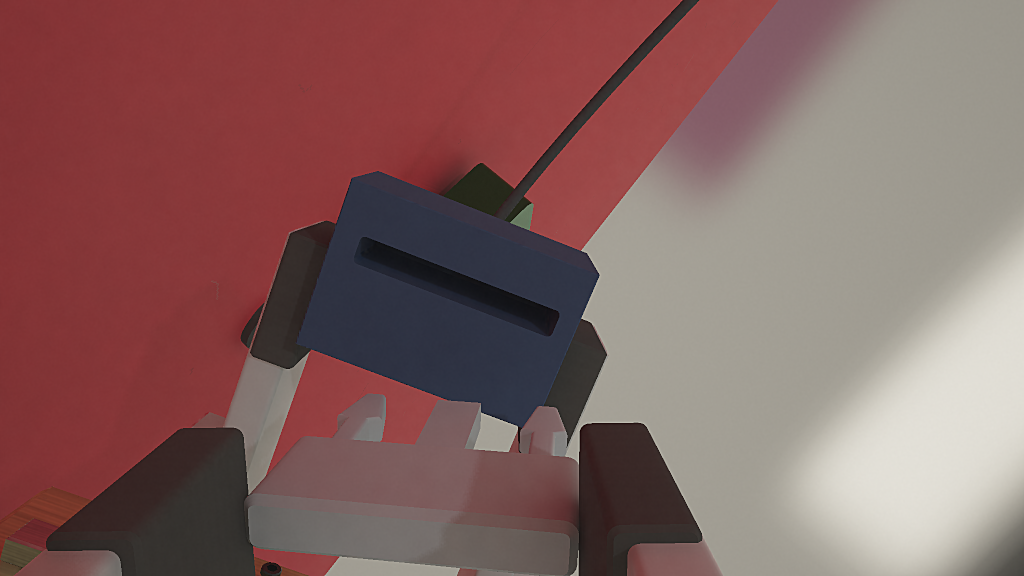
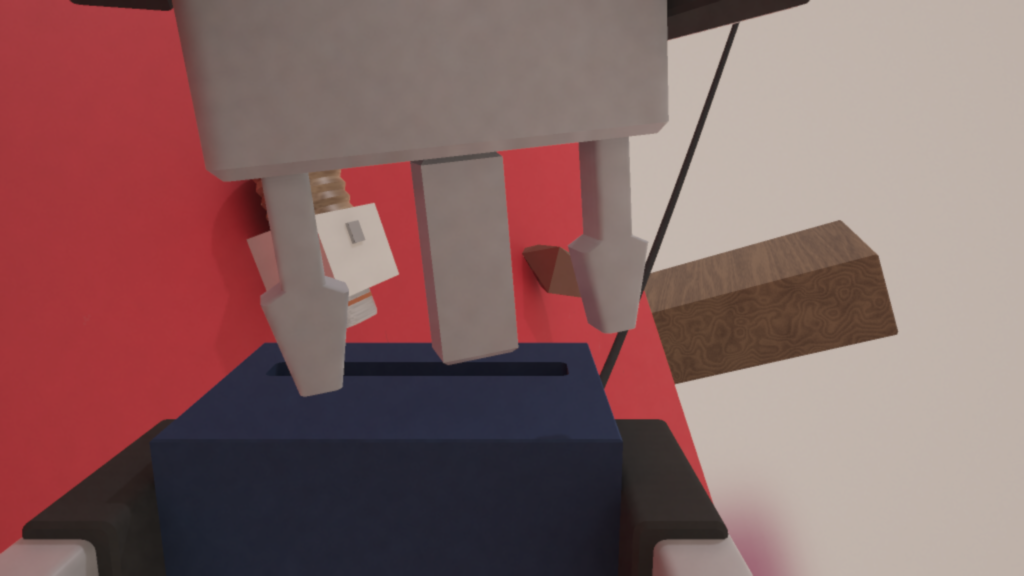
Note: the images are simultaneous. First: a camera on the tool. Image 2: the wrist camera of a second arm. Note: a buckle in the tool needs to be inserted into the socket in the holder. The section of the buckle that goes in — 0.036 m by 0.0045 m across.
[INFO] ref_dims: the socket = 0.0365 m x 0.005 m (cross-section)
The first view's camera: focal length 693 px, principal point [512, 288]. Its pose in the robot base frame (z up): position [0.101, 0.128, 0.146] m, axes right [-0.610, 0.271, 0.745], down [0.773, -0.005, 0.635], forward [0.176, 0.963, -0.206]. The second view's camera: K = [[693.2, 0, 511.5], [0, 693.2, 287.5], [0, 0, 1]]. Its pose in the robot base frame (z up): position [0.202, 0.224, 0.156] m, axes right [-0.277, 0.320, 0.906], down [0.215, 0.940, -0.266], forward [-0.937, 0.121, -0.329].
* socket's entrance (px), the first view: [457, 287]
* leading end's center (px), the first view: [459, 412]
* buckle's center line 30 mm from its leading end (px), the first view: [417, 511]
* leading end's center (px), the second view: [475, 352]
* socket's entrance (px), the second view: [419, 368]
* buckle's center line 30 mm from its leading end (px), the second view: [440, 14]
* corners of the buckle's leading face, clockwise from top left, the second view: [297, 378], [616, 315], [638, 327], [300, 397]
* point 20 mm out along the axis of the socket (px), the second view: [414, 205]
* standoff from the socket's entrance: 8.0 mm
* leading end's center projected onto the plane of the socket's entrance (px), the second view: [476, 430]
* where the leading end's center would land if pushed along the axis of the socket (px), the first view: [463, 395]
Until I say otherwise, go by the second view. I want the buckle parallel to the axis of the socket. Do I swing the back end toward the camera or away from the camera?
away
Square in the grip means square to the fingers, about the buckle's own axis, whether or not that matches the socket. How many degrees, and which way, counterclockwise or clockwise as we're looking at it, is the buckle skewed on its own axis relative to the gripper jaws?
3 degrees clockwise
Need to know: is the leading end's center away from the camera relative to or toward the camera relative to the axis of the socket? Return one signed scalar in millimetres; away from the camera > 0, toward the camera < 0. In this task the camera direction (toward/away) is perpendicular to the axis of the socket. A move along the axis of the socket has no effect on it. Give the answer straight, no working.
-18.6
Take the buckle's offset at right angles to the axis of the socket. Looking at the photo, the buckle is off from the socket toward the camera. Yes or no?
Yes
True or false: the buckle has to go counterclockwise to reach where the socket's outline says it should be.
False.
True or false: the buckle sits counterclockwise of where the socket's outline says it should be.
True.
